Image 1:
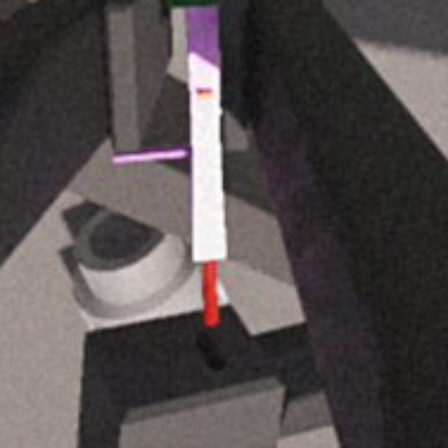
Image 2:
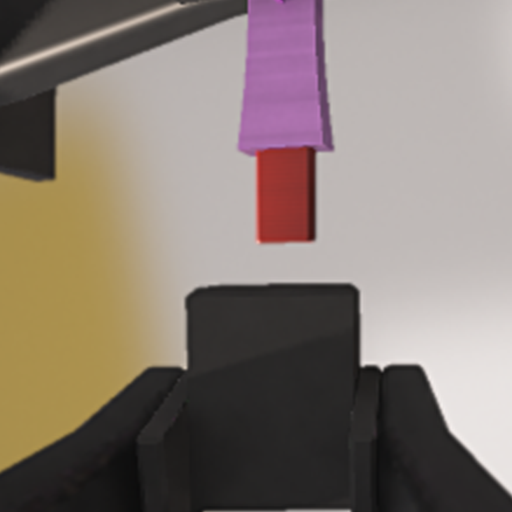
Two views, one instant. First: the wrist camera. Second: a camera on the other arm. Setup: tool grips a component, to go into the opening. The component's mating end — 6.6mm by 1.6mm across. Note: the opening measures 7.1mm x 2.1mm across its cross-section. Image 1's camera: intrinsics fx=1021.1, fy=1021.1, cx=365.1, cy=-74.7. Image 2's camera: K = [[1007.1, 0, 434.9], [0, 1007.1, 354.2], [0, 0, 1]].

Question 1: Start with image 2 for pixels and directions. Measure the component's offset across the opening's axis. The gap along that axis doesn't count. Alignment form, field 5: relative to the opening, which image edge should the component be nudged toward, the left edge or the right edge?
Left edge

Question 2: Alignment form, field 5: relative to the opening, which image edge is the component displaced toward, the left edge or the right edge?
Right edge

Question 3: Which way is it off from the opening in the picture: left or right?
Right

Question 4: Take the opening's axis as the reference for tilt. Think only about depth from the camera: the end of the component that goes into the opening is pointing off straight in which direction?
Toward the camera

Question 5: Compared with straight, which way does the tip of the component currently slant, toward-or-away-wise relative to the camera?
Toward the camera

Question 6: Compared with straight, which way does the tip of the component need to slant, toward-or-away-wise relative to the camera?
Away from the camera
